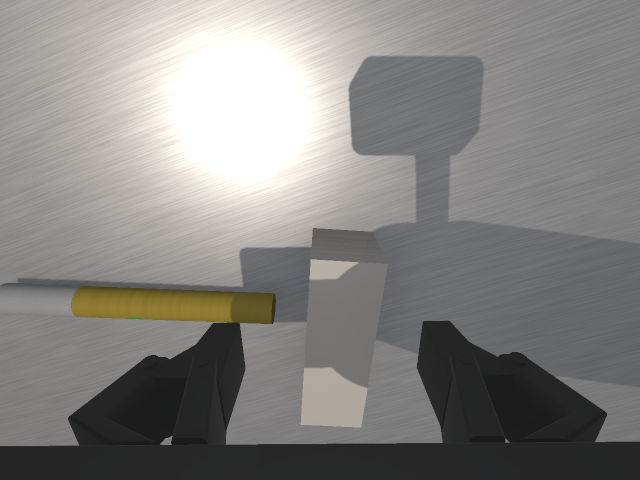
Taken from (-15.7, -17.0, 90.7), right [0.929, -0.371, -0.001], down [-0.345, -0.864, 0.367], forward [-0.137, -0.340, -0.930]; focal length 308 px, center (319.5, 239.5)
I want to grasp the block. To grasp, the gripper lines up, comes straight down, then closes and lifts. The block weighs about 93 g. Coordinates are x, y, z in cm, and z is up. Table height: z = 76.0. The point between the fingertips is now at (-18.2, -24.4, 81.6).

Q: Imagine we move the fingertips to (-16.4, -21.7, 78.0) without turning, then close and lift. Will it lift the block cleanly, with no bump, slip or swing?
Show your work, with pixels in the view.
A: Open fingertips: (269, 232) and (418, 231)
Their height above the table: 2.0 cm
Way in: clear.
The fingers overlap it by 1.7 cm from their tips.
Width at the pads: 3.0 cm
Once gripped, the pads press on it head-on.
Weight: about 93 g
Center of mass: (336, 327), 4.5 cm horizontally from the middle of where it's gripped
The pads can hold that.
Answer: Yes.
